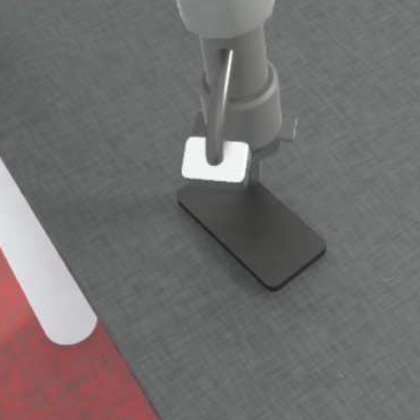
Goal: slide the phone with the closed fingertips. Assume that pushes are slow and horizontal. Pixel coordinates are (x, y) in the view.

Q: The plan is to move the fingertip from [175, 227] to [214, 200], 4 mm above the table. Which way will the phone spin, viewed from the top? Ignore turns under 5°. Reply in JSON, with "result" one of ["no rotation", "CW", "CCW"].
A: {"result": "CW"}
